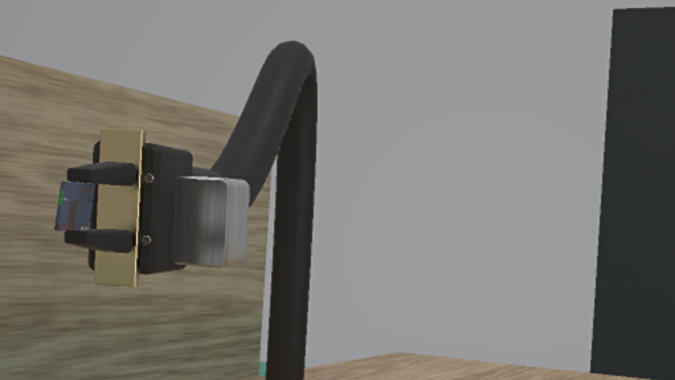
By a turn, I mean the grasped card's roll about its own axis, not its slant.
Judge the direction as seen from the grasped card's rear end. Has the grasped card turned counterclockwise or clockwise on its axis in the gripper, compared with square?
counterclockwise
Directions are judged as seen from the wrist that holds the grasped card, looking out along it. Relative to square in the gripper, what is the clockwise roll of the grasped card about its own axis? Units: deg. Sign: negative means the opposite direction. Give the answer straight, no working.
-6
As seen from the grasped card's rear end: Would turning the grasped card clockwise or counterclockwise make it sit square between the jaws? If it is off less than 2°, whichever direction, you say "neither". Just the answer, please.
clockwise
